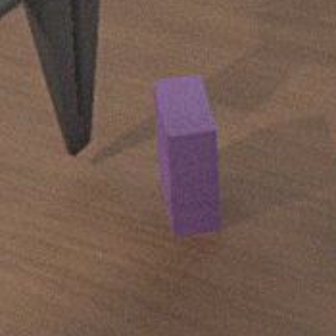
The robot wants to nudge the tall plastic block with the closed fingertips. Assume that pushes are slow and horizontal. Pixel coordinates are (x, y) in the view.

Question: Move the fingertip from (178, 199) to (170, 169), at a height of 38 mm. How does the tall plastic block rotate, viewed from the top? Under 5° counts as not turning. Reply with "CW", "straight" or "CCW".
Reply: CW
